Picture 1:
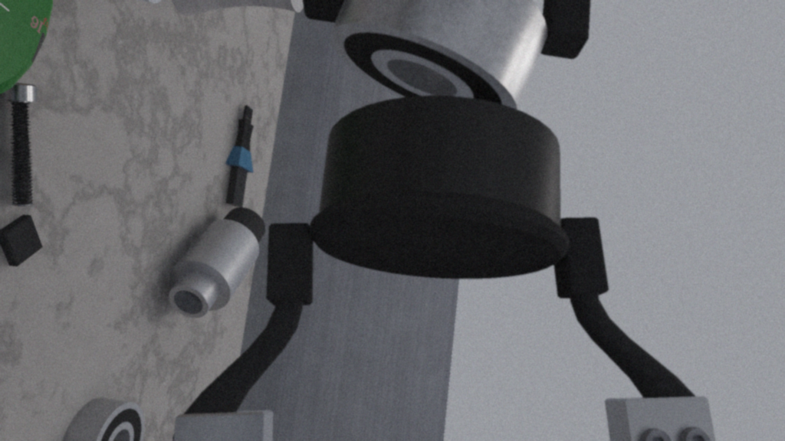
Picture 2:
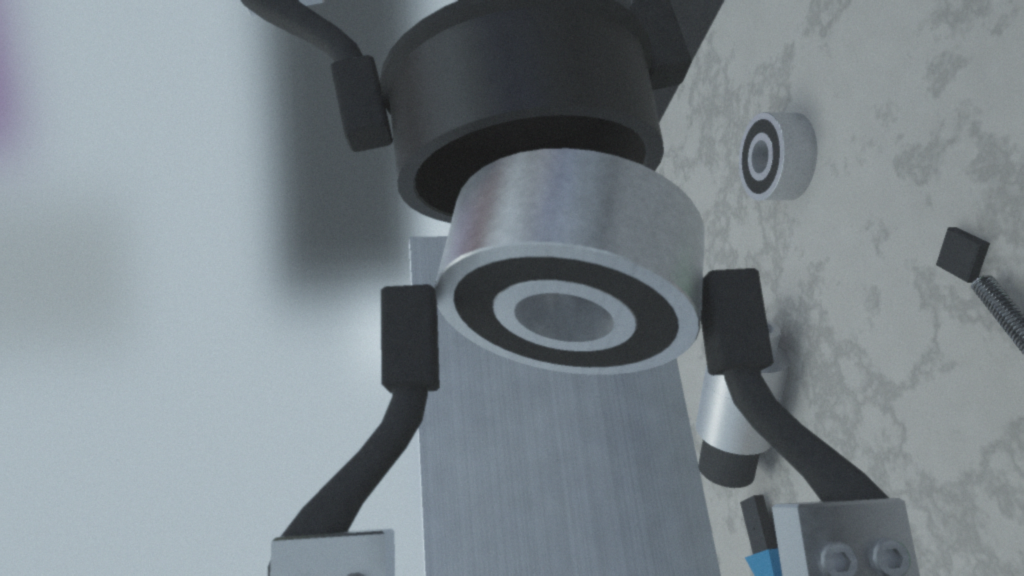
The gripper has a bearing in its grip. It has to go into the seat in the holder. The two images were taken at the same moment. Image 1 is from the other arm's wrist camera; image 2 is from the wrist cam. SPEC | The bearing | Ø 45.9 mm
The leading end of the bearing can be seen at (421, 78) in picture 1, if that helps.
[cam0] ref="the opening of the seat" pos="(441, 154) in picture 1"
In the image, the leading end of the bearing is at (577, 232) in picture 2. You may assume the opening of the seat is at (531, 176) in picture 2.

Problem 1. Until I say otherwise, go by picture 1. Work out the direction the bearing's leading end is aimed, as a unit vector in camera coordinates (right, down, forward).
[-0.38, 0.92, -0.06]

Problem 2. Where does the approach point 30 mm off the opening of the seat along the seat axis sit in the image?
(448, 44)

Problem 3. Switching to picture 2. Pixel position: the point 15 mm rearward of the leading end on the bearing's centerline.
(566, 302)

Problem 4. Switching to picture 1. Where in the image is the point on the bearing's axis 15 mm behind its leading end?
(446, 20)

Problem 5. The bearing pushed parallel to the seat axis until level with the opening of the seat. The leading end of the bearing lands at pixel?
(417, 139)

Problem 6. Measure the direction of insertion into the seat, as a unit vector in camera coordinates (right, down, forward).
[-0.08, 0.95, -0.30]

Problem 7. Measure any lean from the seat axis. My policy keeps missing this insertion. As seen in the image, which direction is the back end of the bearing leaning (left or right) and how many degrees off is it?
Right, 18 degrees

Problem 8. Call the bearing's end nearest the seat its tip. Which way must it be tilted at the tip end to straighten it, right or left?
right

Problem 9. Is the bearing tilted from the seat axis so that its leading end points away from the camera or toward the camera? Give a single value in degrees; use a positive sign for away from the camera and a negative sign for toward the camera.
12

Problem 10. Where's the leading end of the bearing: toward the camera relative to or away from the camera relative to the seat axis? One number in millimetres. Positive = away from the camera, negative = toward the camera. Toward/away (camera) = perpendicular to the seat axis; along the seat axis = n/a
-7

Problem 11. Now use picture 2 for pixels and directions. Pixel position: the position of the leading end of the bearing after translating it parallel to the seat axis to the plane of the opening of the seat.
(564, 158)
